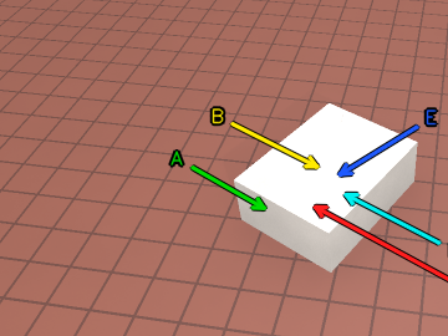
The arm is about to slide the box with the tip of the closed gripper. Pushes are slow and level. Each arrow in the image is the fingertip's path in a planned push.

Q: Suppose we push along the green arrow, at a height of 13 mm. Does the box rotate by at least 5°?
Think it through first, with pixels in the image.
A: The push goes from (192, 167) to (264, 208).
In the image, it goes mostly right.
The center of mass is at (329, 180).
The push's line passes below the center of mass.
Pushing right, below the center of mass, turns it counterclockwise.
Answer: Yes.
